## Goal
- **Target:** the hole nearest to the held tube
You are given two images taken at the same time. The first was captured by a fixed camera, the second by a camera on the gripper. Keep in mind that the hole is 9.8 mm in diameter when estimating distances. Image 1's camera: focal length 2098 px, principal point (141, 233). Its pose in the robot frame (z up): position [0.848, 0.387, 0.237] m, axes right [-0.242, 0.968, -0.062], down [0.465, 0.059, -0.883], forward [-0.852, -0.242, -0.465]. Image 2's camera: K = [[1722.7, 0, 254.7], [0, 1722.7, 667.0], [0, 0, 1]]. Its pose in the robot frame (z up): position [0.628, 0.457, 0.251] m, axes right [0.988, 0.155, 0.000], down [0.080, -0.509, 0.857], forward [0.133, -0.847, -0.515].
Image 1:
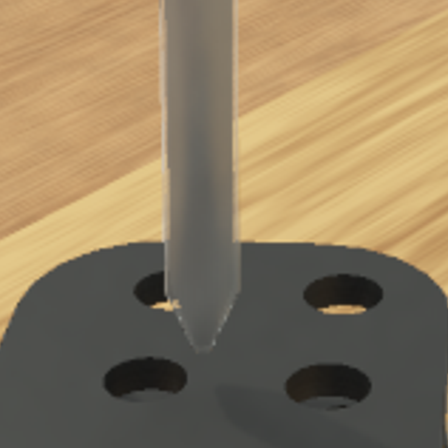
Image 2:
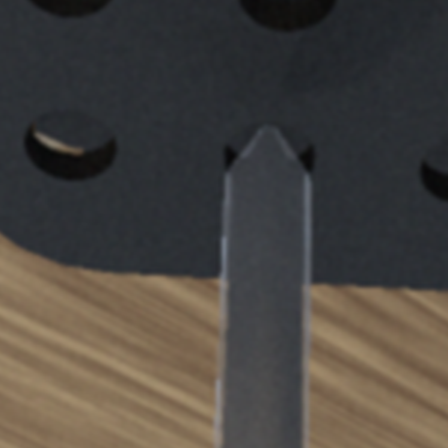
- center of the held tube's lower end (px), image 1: (202, 348)
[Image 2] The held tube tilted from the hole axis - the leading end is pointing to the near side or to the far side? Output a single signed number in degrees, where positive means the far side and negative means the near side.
2
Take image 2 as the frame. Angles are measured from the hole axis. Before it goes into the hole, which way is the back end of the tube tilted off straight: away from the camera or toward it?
The back end is tilted 2° toward the camera.
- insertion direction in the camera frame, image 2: [0.00, -0.86, 0.52]
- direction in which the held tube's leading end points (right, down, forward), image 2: [0.02, -0.84, 0.55]
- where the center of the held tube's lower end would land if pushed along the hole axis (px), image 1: (204, 378)
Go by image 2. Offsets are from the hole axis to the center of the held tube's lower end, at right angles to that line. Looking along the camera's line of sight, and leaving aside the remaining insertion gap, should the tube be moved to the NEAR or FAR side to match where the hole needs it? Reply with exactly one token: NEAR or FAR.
FAR
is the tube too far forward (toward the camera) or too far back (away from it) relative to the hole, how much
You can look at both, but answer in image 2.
too far forward, 6.8 mm
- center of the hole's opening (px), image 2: (269, 157)
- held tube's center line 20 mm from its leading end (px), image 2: (265, 274)
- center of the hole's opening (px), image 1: (145, 379)
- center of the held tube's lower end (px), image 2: (268, 134)
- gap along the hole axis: 4.0 mm
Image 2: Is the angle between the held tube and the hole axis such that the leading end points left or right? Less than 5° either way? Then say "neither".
neither
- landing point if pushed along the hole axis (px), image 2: (268, 107)
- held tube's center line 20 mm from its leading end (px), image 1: (200, 188)
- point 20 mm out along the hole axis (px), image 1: (134, 224)
